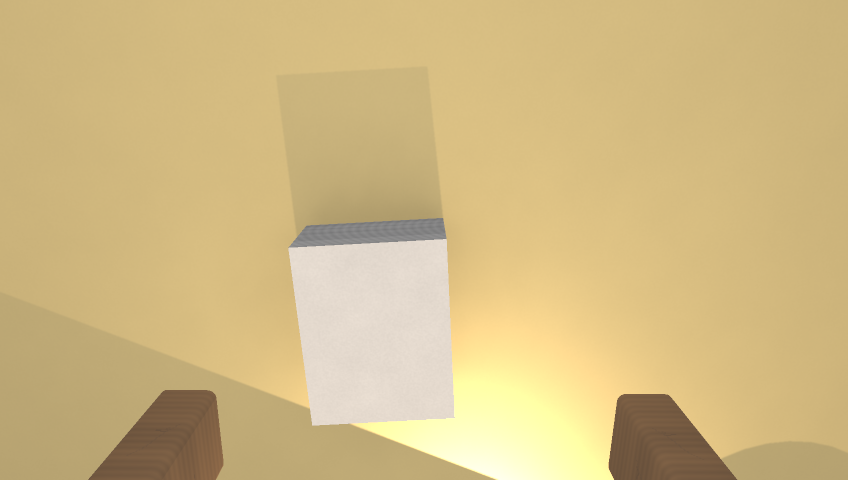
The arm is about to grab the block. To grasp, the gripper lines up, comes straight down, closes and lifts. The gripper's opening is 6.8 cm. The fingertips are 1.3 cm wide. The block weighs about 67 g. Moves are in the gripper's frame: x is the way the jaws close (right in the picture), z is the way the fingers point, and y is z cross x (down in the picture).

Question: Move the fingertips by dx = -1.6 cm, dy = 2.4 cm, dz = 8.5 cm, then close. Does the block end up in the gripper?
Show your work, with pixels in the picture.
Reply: Open fingertips: [270, 333] and [469, 335]
Their height above the table: 1.1 cm
Way in: clear.
The fingers overlap it by 1.5 cm from their tips.
Width at the pads: 4.6 cm
Once gripped, the pads press on it head-on.
Weight: about 67 g
Center of mass: [379, 319], 0.7 cm horizontally from the middle of where it's gripped
The pads can hold that.
Answer: Yes.

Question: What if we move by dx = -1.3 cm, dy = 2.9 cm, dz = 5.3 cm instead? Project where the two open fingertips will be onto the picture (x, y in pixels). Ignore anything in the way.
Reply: [252, 399] and [489, 401]

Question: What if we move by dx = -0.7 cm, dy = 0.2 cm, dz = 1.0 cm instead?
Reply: [201, 404] and [554, 407]
